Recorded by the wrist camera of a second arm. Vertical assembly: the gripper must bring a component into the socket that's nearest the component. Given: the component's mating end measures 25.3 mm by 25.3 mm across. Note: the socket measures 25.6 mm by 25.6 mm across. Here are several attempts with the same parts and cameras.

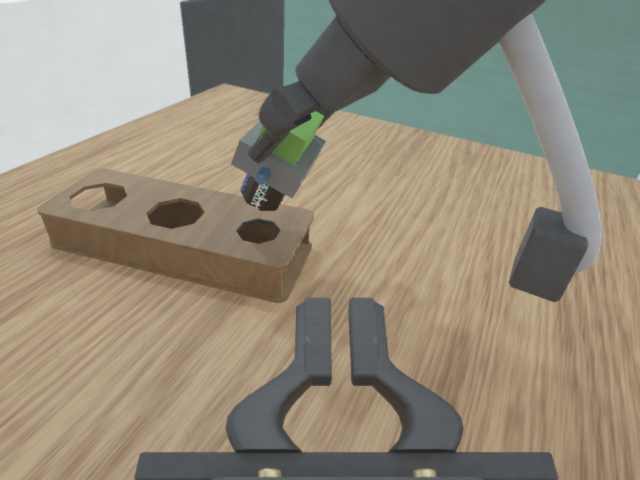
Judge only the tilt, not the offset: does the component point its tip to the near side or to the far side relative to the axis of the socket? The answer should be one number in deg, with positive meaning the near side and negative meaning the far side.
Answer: -10
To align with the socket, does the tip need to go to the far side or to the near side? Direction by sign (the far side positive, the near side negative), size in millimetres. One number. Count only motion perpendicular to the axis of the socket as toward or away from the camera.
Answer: 0.9

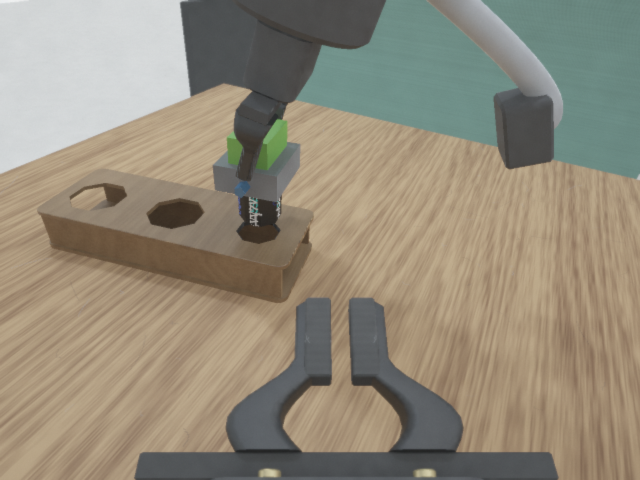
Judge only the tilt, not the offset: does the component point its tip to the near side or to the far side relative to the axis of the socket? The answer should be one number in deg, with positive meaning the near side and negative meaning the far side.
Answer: 0
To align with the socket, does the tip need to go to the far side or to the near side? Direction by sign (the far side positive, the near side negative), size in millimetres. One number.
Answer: -3.6

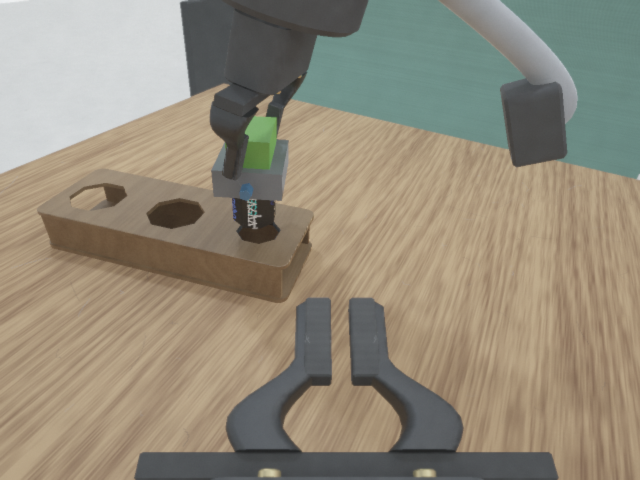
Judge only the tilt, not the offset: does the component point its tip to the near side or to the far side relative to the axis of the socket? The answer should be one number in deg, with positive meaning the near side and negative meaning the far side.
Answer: 0
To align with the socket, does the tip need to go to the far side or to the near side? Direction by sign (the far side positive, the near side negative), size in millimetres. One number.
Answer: 3.2
